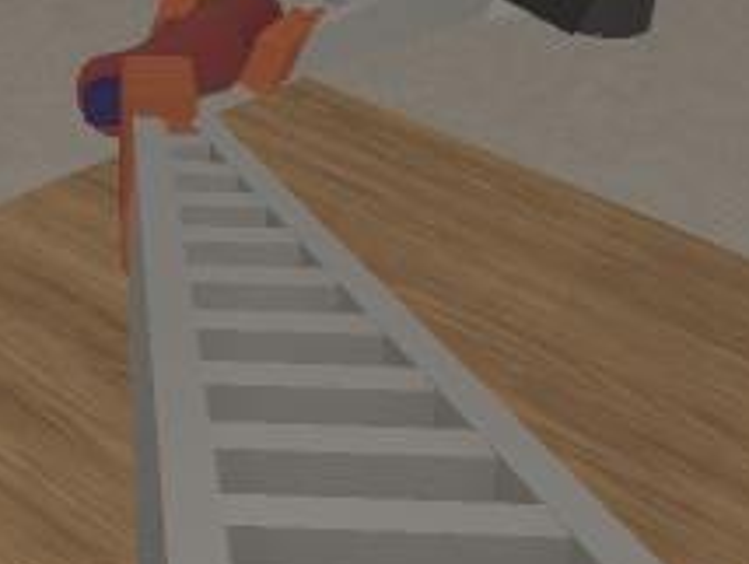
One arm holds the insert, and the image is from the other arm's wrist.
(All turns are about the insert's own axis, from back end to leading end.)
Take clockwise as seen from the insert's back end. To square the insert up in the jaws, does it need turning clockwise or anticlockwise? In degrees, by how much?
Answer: anticlockwise, 30 degrees
